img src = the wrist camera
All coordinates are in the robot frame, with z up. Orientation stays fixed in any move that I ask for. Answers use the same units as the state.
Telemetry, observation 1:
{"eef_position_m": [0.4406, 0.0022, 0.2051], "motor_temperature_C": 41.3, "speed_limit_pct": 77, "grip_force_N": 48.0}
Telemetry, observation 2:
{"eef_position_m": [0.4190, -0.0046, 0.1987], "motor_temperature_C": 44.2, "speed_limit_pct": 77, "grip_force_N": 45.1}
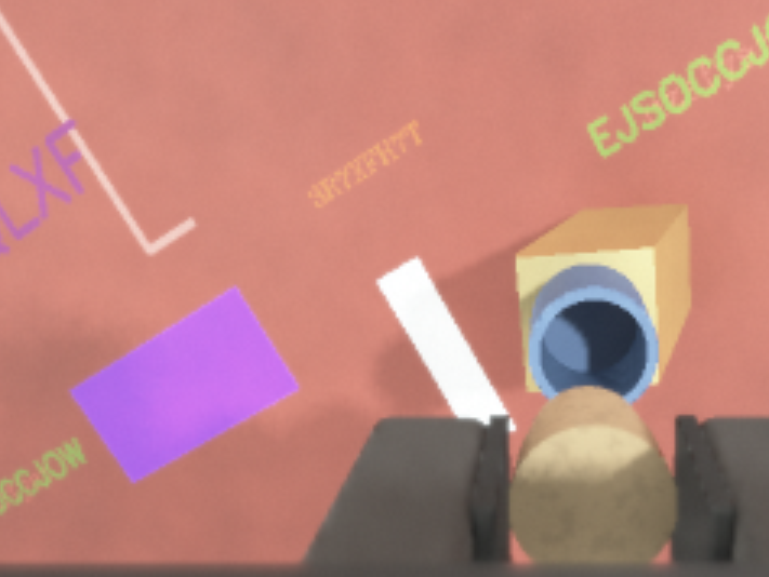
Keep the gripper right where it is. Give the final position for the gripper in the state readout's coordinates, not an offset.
[0.4190, -0.0046, 0.1987]
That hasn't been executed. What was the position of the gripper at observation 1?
[0.4406, 0.0022, 0.2051]
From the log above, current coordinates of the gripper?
[0.4190, -0.0046, 0.1987]
